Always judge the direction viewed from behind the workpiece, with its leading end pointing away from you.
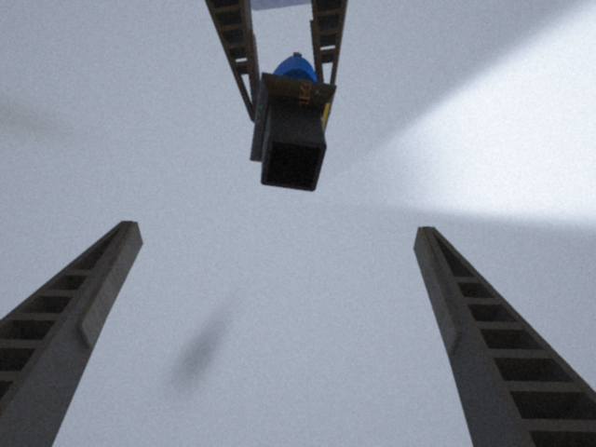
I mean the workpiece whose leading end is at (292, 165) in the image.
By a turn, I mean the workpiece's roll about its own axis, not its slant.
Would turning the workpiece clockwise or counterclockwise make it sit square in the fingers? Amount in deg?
clockwise, 19°
